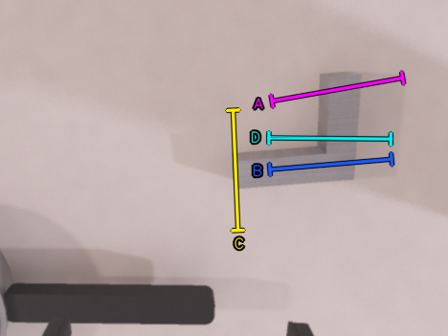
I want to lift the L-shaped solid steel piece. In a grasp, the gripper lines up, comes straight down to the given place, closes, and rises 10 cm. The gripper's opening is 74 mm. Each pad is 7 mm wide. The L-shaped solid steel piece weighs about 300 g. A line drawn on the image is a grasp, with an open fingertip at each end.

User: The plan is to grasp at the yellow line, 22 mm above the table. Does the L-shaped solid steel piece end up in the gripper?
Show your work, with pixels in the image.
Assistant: Open fingertips: (233, 110) and (238, 230)
Way in: clear.
Between the pads: nothing. They close 2 mm short of it.
Answer: No
